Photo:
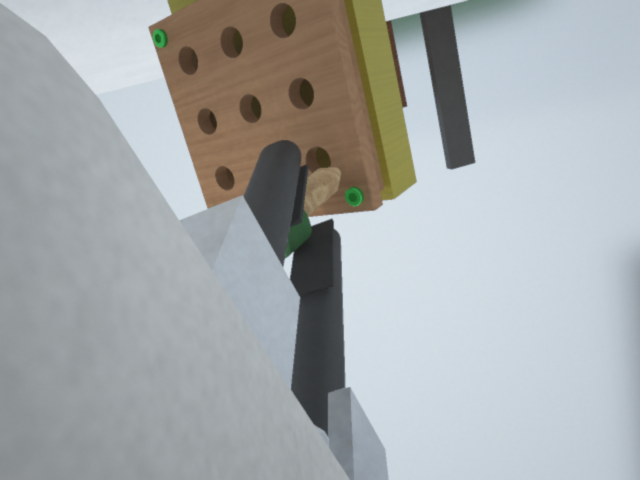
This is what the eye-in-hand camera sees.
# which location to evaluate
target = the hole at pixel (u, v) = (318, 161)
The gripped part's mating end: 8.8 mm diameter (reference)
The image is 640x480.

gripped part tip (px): (337, 171)
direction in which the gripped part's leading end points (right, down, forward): [0.63, -0.60, 0.50]

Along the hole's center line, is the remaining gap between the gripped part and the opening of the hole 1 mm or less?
yes
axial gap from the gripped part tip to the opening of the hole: 0.7 mm
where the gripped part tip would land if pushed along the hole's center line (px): (338, 171)

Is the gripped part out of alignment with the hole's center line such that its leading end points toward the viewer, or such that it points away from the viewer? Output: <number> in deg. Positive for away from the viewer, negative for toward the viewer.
-19

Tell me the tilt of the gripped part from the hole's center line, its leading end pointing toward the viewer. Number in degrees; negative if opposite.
19

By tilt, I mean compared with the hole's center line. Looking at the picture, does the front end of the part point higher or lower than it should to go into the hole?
higher

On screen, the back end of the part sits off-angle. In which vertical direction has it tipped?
Down

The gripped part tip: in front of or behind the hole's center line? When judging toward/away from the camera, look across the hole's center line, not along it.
in front

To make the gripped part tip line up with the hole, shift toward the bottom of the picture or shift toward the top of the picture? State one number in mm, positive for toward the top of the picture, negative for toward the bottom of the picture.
5.4

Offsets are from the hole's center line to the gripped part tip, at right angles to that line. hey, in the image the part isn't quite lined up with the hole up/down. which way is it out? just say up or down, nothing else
down
